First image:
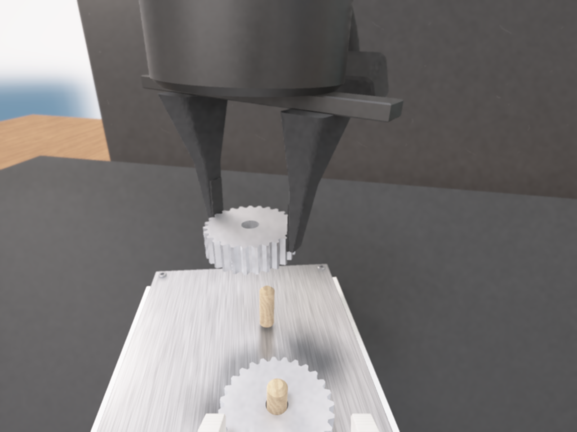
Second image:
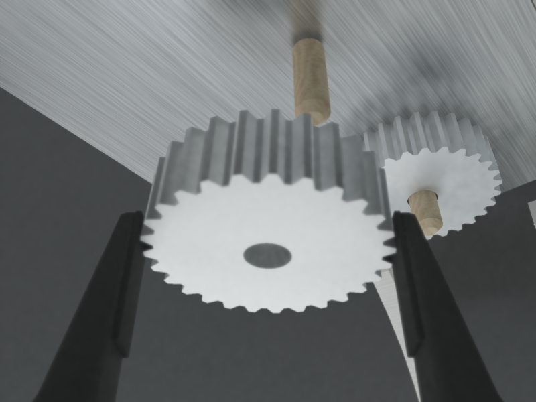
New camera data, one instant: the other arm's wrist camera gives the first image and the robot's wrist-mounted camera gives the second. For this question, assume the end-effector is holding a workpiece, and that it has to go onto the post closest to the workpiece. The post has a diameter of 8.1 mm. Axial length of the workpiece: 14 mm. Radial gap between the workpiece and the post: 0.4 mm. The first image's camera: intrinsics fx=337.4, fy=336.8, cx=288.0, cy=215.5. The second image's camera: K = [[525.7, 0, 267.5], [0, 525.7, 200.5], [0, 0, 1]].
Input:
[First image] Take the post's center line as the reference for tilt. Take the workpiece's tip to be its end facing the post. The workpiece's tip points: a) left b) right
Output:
b

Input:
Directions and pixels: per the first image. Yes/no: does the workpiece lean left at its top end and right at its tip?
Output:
yes

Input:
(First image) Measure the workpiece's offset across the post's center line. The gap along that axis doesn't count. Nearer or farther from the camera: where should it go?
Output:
nearer

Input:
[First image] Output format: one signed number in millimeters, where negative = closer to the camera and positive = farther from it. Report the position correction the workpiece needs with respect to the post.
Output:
-5

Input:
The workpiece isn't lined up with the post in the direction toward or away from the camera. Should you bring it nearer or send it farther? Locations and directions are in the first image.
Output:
Nearer

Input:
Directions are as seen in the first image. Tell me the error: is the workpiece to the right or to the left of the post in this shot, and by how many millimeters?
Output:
To the left, 8 millimeters

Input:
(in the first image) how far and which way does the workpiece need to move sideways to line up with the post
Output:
8 mm right

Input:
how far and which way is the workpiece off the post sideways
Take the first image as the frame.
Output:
8 mm left
